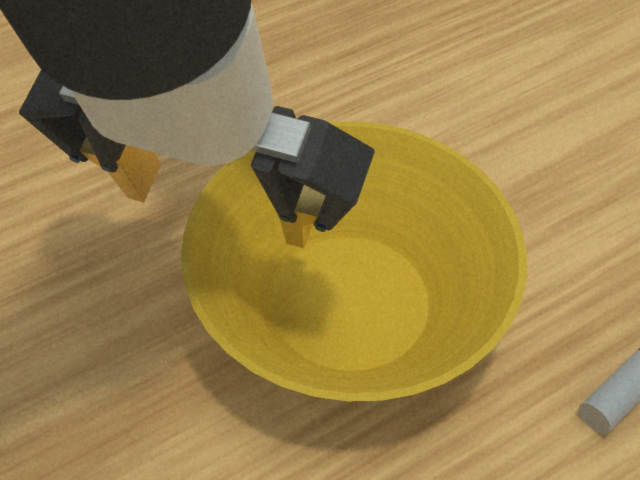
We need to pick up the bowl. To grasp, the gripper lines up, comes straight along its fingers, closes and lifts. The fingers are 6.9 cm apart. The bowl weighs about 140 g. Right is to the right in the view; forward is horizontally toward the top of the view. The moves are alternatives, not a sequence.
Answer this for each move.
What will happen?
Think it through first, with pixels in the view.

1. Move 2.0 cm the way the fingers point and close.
Open fingertips: (163, 201) and (297, 239)
Their height above the table: 2.9 cm
Way in: clear.
The fingers overlap it by 2.3 cm from their tips.
Width at the pads: 1.9 cm
Once gripped, the pads press on it about 20° from head-on.
Weight: about 140 g
Center of mass: (351, 280)
That's more twist than the pads can resist.
Answer: It swings in the fingers, since they grip too far from its center of mass.

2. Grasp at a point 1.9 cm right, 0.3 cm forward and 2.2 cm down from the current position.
Open fingertips: (198, 207) and (334, 246)
Their height above the table: 2.7 cm
Way in: clear.
The fingers overlap it by 2.5 cm from their tips.
Width at the pads: 2.1 cm
Once gripped, the pads press on it about 20° from head-on.
Weight: about 140 g
Center of mass: (351, 280)
That's more twist than the pads can resist.
Answer: It swings in the fingers, since they grip too far from its center of mass.
